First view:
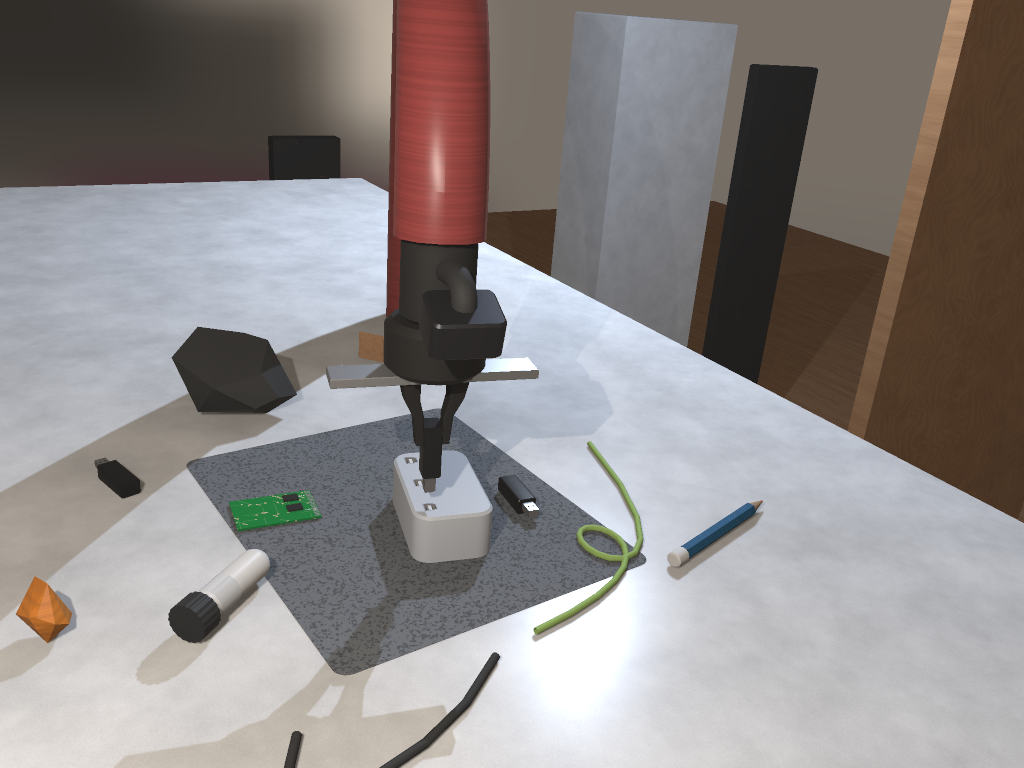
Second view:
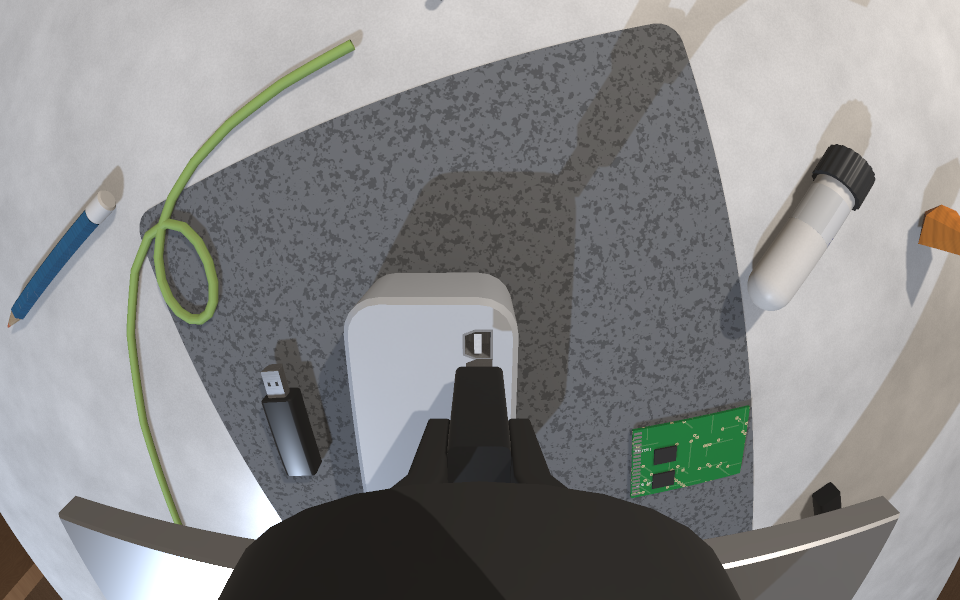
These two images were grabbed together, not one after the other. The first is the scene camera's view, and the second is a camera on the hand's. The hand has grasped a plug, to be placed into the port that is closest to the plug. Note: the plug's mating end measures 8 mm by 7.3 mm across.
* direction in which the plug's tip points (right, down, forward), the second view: [0.00, -0.27, 0.96]
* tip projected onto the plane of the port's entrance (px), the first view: (428, 503)
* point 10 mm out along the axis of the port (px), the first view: (430, 493)
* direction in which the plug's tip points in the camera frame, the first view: [-0.08, 0.92, 0.39]
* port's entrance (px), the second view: (477, 344)
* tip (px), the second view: (479, 371)
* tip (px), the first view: (429, 489)
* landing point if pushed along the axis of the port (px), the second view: (479, 356)
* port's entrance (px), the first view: (430, 506)
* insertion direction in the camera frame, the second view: [0.00, -0.27, 0.96]
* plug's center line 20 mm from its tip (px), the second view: (479, 405)
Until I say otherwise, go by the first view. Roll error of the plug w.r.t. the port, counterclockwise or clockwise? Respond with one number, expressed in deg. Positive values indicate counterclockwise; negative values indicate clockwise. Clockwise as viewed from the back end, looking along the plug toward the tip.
0
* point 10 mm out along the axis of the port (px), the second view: (477, 358)
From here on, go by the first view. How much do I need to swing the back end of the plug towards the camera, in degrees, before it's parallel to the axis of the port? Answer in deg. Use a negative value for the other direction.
0
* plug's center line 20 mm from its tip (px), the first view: (430, 462)
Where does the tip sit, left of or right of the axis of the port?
left
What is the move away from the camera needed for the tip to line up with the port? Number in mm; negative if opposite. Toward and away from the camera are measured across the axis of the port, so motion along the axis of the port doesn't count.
-4
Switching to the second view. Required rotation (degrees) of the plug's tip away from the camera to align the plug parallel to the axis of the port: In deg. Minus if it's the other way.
0
